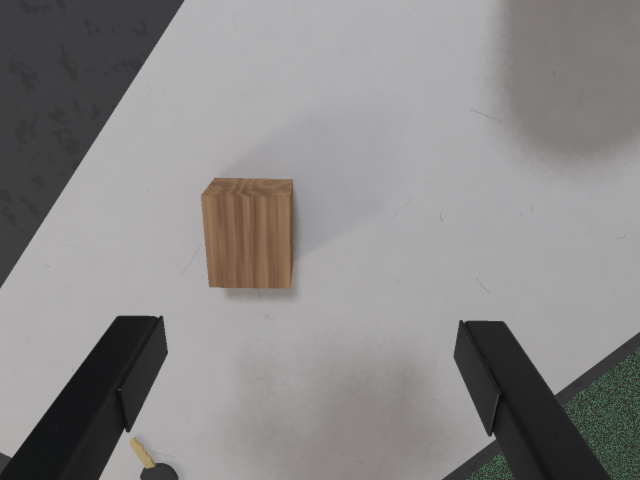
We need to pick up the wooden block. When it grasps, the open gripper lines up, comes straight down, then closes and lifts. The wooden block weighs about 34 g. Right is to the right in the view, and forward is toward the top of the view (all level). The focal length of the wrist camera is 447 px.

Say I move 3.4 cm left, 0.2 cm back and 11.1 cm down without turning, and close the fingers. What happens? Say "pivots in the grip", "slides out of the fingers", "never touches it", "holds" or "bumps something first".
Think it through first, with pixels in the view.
Open fingertips: (167, 199) and (317, 202)
Their height above the table: 2.1 cm
Way in: clear.
The fingers overlap it by 0.8 cm from their tips.
Width at the pads: 3.9 cm
Once gripped, the pads press on it head-on.
Weight: about 34 g
Center of mass: (251, 232), 2.1 cm horizontally from the middle of where it's gripped
The pads can hold that.
Answer: holds
